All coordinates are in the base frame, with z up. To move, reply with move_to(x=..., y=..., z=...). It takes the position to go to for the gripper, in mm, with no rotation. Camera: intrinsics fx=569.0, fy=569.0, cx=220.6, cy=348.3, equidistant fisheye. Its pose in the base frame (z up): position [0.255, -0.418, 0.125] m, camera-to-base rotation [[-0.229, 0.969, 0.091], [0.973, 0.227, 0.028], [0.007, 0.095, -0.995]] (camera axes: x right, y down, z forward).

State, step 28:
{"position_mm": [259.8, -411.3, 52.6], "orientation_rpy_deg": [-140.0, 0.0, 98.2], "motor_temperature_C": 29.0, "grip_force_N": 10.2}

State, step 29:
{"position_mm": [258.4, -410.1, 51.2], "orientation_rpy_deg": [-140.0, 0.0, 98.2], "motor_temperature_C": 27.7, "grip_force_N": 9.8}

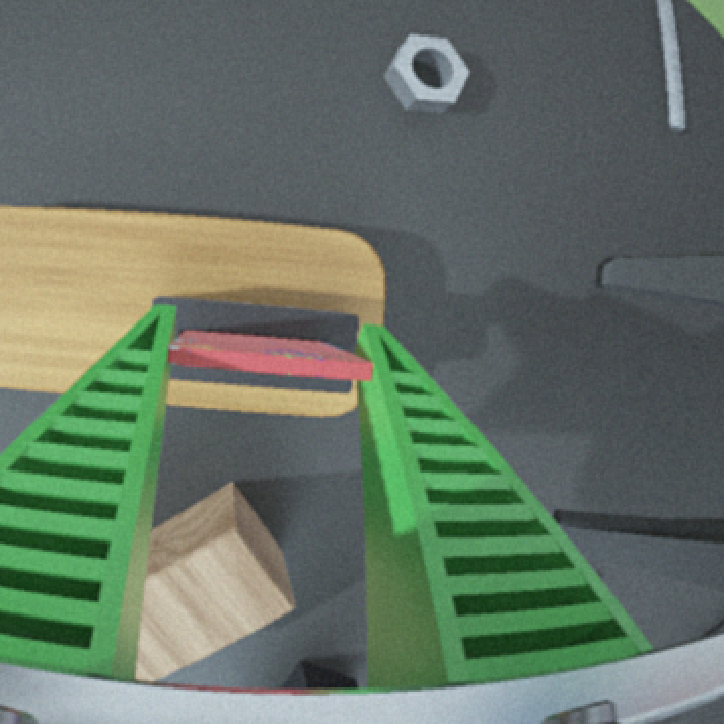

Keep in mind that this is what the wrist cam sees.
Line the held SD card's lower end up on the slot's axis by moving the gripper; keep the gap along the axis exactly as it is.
move_to(x=259.1, y=-410.1, z=51.2)

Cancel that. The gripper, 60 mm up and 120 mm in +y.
move_to(x=258.4, y=-290.1, z=111.2)

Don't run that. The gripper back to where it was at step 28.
move_to(x=259.8, y=-411.3, z=52.6)
